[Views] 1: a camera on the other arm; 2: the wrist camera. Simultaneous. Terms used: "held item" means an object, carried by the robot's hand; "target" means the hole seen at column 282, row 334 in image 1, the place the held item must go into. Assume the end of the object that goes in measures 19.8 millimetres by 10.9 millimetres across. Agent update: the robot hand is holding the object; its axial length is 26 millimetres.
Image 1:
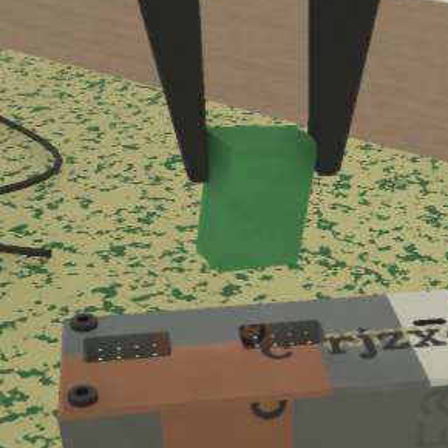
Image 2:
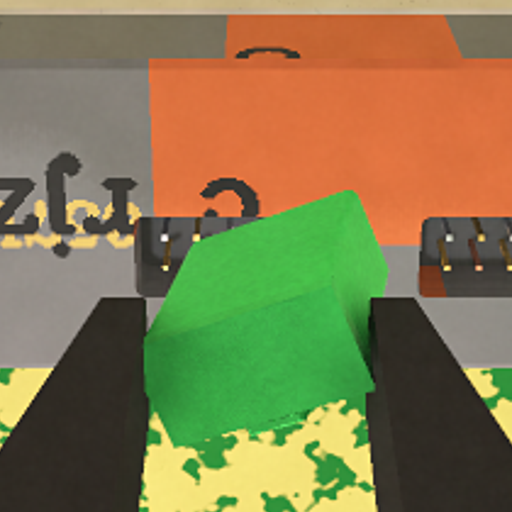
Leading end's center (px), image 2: (289, 258)

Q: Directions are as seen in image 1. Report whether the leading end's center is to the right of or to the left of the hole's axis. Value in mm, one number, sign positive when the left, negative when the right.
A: +8

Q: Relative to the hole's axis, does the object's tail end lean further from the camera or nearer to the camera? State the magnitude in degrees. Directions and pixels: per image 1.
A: Further, 1.6 deg

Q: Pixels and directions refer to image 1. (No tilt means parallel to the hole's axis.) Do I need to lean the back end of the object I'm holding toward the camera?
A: Yes.
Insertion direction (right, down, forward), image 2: [0.00, -0.49, 0.87]

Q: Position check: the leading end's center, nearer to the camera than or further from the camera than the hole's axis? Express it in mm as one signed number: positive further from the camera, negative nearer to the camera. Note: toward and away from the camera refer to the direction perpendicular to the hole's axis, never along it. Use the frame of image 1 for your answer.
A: -13

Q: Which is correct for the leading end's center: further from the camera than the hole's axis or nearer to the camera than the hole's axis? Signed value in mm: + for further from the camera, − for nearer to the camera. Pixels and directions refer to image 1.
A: -13
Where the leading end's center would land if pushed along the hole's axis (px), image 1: (250, 363)

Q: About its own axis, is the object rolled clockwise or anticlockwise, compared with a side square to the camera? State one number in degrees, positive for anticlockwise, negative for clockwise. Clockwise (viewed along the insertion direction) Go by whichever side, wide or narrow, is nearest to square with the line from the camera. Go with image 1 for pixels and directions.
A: +34.4
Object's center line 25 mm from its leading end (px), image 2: (250, 367)

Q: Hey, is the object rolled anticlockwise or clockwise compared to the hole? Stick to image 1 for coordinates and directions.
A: Anticlockwise

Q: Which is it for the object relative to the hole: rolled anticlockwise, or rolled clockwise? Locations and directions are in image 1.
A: Anticlockwise
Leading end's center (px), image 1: (247, 257)
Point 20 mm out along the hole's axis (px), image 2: (208, 327)
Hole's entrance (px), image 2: (212, 257)
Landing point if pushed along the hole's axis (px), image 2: (285, 172)
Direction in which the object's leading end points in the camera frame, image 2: [0.17, -0.49, 0.86]
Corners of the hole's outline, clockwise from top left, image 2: (132, 216), (291, 216), (290, 297), (136, 297)
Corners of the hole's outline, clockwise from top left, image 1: (237, 325), (319, 319), (328, 343), (243, 350)

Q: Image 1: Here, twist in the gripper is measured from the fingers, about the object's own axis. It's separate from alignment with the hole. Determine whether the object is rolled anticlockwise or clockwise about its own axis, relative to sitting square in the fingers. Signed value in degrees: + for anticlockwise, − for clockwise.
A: +23.5
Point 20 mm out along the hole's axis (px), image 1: (281, 258)

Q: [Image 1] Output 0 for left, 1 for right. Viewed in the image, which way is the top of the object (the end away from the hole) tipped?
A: 1

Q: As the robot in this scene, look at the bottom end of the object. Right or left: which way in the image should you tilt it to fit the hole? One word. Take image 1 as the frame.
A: right
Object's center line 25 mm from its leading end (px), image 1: (264, 139)

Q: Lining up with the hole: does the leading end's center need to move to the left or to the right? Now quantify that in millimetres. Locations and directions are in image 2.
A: Left, 9 mm

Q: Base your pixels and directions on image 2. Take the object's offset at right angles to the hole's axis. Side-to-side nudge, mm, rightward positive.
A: -9 mm
